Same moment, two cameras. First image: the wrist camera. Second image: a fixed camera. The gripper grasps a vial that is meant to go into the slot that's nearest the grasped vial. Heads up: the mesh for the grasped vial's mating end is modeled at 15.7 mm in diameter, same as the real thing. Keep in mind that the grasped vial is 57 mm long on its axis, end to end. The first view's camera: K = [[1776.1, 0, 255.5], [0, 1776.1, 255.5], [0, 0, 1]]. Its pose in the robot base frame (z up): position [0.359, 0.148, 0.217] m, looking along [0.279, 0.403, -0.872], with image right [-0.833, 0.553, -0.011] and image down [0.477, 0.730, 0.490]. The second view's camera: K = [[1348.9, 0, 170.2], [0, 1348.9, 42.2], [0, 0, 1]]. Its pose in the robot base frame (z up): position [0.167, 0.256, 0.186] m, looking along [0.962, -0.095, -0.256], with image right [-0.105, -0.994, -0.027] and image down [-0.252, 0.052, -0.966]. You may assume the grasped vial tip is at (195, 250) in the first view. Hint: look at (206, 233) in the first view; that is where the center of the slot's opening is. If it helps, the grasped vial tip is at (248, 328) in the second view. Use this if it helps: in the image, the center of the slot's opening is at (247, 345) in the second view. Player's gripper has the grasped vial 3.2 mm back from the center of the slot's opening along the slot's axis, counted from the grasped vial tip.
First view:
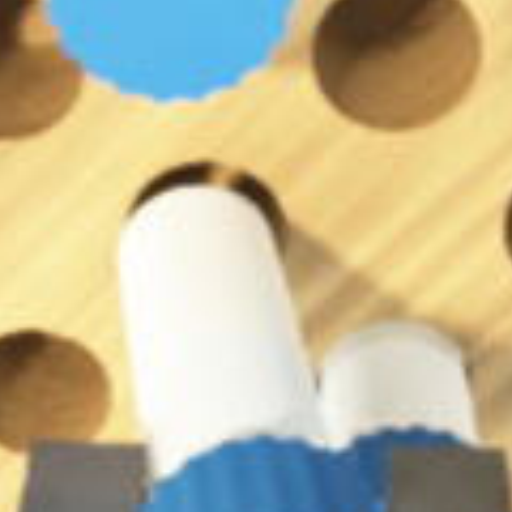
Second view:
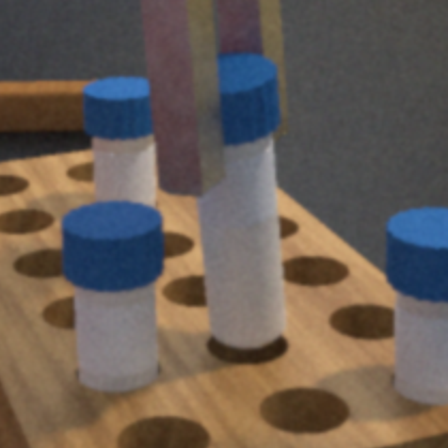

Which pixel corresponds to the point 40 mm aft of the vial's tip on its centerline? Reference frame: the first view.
(246, 487)
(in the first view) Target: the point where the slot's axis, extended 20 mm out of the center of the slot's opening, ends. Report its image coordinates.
(198, 336)
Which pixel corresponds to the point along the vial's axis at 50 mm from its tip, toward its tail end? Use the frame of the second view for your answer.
(228, 106)
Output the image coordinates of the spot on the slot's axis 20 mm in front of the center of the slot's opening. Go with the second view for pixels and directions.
(246, 253)
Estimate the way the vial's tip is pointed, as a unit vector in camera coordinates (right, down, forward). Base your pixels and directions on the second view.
[0.10, 0.92, 0.37]
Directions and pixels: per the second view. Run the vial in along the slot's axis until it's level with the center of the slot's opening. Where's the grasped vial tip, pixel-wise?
(248, 342)
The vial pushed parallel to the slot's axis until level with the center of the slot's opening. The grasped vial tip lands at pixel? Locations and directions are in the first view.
(196, 235)
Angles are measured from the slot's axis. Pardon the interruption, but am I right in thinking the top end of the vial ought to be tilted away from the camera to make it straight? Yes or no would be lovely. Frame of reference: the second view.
Yes
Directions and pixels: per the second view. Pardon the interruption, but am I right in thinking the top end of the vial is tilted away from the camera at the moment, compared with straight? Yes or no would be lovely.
No
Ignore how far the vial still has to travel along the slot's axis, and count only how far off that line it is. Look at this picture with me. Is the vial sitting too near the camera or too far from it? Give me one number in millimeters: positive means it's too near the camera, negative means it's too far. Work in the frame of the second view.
-1 mm
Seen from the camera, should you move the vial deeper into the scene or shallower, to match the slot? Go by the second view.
Shallower
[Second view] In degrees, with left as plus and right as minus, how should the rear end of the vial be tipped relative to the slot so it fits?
-4°
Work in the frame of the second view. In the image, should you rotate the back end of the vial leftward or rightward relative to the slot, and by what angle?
Rightward, 4°
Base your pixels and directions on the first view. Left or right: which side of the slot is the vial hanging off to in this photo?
left
